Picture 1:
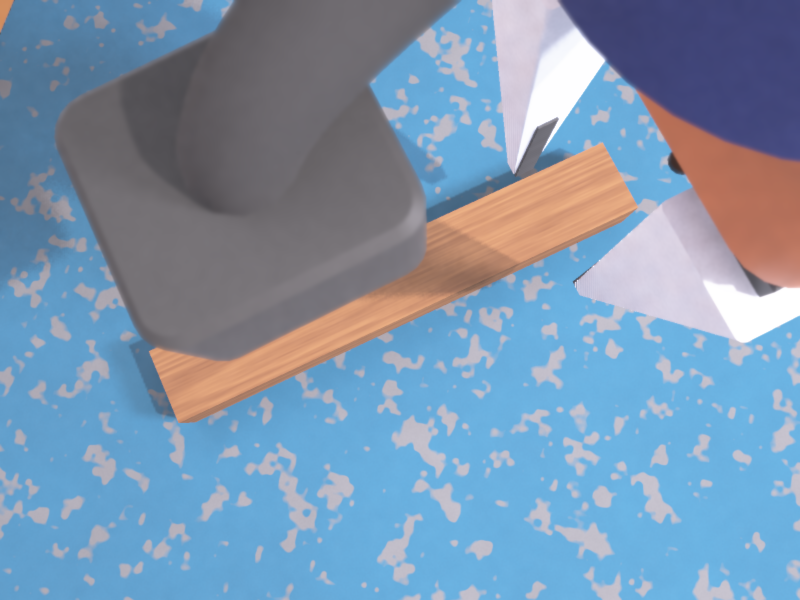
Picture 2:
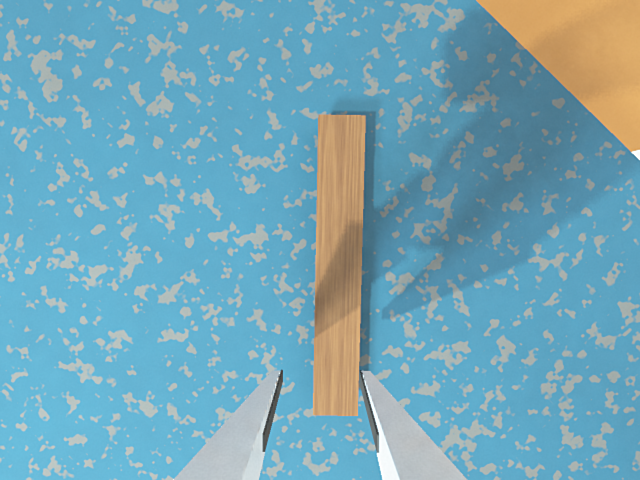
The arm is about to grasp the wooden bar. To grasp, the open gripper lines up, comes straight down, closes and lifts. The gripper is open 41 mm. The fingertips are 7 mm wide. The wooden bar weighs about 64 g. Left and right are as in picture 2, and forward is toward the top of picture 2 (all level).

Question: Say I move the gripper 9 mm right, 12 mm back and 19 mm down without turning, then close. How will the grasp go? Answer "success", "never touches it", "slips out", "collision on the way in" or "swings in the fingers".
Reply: never touches it
